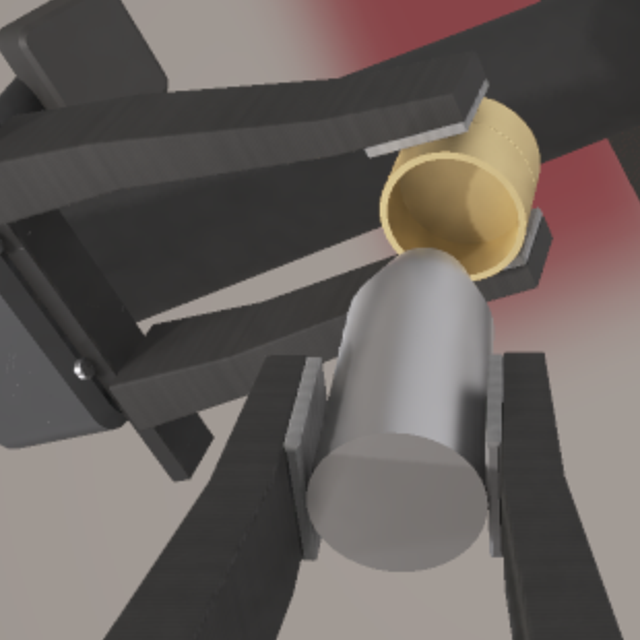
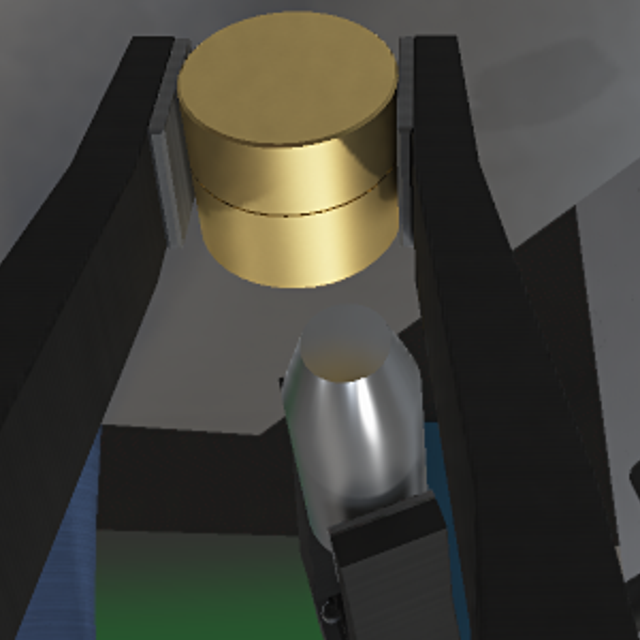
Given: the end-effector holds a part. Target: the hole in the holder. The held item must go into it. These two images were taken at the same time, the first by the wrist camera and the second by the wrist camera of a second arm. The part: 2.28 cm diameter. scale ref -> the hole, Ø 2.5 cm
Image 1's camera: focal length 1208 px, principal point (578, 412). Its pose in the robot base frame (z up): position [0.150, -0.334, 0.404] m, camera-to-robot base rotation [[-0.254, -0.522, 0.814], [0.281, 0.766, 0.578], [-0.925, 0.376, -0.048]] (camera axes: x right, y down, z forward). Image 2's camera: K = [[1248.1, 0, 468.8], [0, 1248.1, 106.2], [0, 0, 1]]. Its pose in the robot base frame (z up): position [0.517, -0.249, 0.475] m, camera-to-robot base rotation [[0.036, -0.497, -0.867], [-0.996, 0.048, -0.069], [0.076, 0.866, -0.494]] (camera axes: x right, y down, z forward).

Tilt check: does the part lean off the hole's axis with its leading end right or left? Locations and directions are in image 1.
Left
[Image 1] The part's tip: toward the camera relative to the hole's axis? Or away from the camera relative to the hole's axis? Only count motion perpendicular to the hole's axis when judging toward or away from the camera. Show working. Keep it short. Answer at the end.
Image 1: leading end at (426, 286), hole at (452, 219)
Image 2: leading end at (345, 342), hole at (302, 213)
Let g be the gap along the axis, d the offset away from image 1's camera, and s the offset to the right in image 1
s ≈ -0.6 mm
In image 1 it looks 11.8 mm out along the axis: 0.53 g + 0.85 d = 11.8
In image 2 it looks 4.7 mm across the axis (right is positive): -0.86 d - 0.52 s = 4.7
Solving: g = 30.4 mm, d = -5.1 mm
Answer: Toward
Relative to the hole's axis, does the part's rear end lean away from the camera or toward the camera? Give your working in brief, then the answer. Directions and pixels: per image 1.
If it were straight, the part would be seen about 35° from end-on
It's seen about 30° from end-on
Its rear end leans 35 - 30 = 5° toward the camera, so its leading end points away from the camera
Answer: Toward
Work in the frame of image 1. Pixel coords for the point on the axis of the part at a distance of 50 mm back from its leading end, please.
(401, 473)
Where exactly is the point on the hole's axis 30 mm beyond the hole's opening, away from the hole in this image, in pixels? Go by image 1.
(423, 309)
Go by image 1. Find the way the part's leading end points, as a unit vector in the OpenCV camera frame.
[-0.04, -0.58, 0.82]
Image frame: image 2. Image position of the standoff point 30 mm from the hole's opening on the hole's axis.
(315, 353)
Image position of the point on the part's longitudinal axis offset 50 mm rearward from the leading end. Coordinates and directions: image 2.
(365, 487)
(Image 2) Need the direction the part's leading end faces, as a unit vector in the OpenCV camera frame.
[0.00, -0.68, -0.74]
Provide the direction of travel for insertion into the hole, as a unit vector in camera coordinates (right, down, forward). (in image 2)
[0.02, -0.77, -0.64]
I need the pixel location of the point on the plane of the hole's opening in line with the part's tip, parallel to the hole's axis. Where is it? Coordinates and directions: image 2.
(334, 199)
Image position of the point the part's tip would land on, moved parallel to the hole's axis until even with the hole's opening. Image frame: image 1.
(457, 195)
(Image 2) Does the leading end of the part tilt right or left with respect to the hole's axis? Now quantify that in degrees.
Left, 2 degrees
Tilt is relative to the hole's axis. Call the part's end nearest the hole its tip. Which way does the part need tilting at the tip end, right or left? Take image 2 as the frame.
Right
